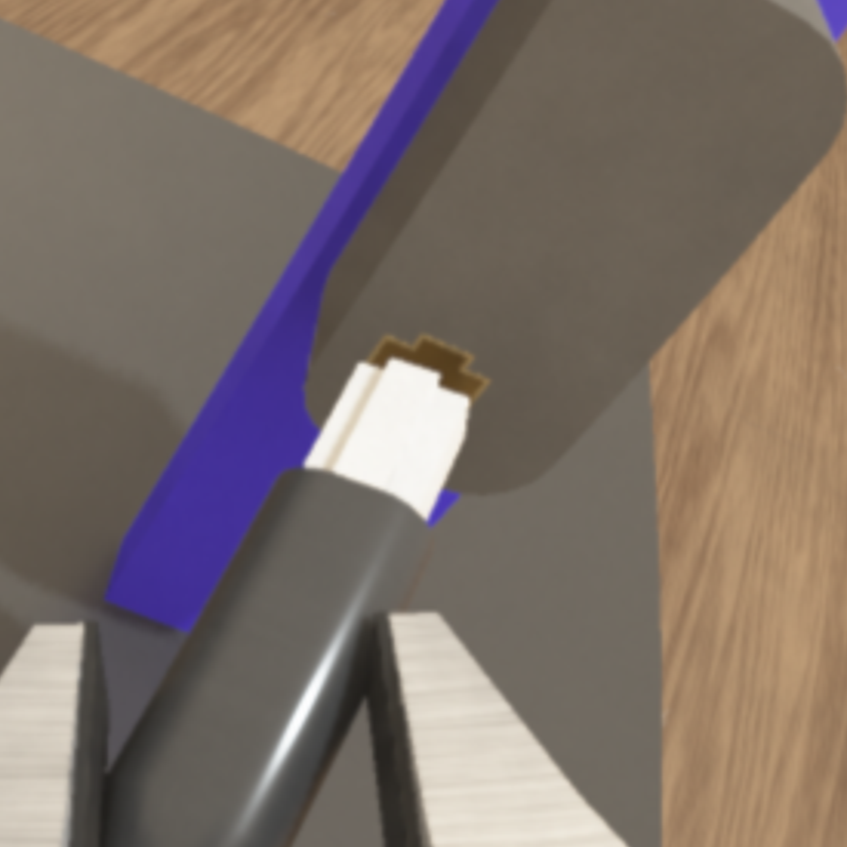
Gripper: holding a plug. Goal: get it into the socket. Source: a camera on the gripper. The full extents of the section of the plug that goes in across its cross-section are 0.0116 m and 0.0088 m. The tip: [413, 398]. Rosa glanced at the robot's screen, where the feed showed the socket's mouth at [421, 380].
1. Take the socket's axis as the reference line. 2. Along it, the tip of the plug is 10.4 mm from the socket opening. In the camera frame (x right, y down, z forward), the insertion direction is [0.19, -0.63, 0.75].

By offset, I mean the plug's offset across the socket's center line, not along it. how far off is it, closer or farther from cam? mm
closer, 7.4 mm

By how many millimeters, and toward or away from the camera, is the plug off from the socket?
7.4 mm toward the camera.

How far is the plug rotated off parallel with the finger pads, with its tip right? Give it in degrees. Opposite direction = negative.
28

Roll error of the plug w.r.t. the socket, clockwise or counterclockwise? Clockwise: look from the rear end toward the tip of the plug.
Counterclockwise

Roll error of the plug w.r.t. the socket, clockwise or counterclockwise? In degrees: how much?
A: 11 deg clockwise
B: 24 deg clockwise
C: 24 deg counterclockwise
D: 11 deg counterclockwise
C

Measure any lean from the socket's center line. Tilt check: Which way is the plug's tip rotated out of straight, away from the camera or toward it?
The tip is rotated 8° toward the camera.

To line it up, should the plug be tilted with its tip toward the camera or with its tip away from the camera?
Tilt it 8° with its tip away from the camera.

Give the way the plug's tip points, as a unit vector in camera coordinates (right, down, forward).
[0.44, -0.67, 0.59]

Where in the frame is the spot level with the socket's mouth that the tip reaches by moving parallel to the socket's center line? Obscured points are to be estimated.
[420, 330]
